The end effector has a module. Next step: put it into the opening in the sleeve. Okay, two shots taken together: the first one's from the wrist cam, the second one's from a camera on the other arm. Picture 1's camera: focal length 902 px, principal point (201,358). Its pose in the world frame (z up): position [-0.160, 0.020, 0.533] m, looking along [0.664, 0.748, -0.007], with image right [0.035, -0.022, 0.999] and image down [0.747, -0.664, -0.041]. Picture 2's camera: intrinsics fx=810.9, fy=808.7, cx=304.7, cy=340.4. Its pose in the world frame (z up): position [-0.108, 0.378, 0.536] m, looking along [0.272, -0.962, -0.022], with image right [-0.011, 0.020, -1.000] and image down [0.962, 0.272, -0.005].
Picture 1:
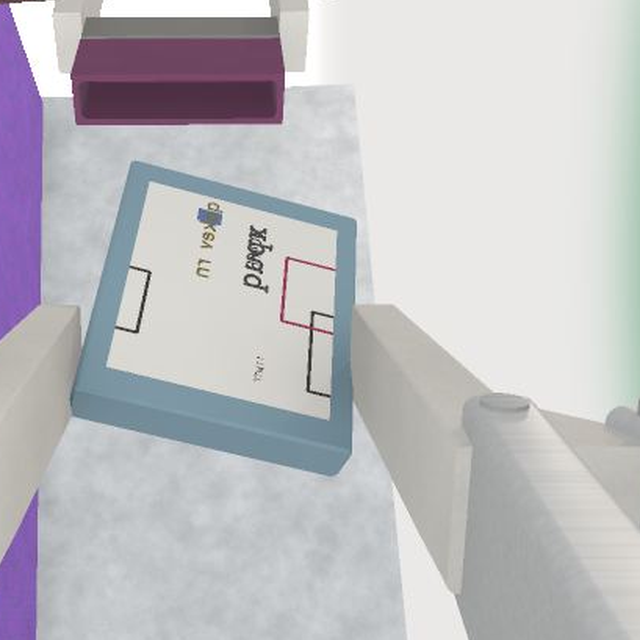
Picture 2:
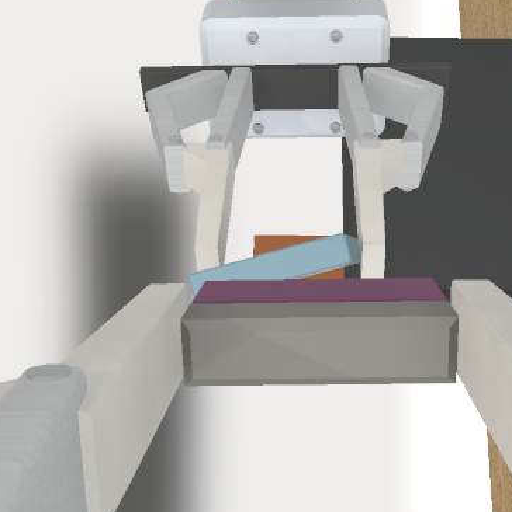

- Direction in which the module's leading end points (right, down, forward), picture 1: [0.12, -0.78, 0.62]
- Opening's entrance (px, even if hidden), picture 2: (318,307)
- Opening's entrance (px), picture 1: (178,100)
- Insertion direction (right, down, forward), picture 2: [-0.01, 0.27, -0.96]
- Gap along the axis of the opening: 43.9 mm
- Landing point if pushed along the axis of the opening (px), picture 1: (236,99)
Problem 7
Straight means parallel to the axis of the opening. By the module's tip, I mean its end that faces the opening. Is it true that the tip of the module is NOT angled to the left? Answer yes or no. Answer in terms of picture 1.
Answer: yes
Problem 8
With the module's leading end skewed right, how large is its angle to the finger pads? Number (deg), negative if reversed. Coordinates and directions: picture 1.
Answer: 6
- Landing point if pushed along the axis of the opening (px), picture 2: (257,306)
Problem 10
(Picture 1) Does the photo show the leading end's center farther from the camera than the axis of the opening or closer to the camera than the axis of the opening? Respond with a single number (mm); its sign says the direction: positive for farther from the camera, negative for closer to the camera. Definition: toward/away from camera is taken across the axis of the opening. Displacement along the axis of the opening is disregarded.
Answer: -0.4
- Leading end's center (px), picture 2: (268,268)
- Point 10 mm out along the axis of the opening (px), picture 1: (177,120)
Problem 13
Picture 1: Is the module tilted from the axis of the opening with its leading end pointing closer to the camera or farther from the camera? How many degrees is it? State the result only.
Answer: 10° closer
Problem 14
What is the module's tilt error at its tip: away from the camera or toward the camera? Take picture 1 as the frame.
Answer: The tip is off by 10° toward the camera.
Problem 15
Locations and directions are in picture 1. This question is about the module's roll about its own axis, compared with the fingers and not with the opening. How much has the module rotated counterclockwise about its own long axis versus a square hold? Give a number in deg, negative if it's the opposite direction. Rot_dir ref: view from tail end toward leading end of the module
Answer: -14
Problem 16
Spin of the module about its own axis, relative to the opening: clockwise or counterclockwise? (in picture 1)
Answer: Clockwise
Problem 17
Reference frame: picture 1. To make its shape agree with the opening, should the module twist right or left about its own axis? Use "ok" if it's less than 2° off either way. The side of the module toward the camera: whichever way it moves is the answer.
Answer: Left
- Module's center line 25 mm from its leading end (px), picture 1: (227,302)
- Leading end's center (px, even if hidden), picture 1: (241,204)
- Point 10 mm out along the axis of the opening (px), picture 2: (318,296)
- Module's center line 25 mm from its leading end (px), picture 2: (282,267)
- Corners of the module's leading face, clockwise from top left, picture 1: (134,160), (355,219), (341,245), (127,189)
